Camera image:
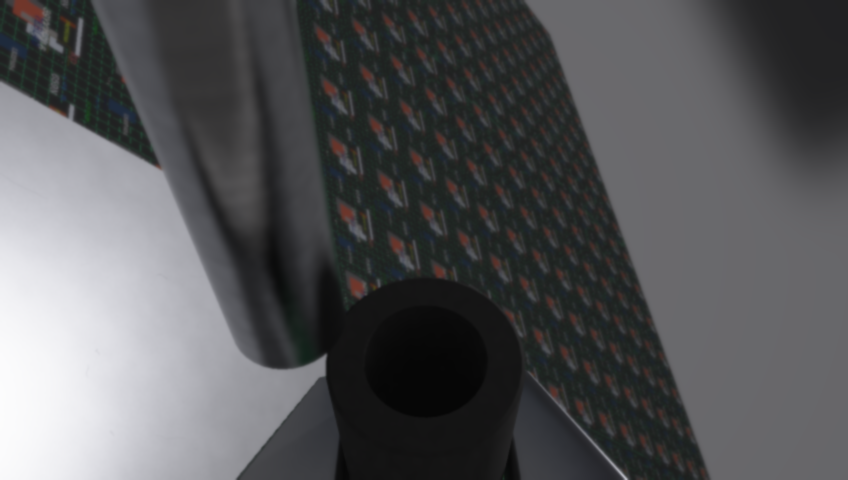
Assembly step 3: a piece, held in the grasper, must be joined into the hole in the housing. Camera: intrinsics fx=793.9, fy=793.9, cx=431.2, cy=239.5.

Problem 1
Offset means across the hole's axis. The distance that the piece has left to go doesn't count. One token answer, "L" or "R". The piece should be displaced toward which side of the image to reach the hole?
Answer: R

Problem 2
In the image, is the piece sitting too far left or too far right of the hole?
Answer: Left

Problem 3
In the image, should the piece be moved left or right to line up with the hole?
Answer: Right
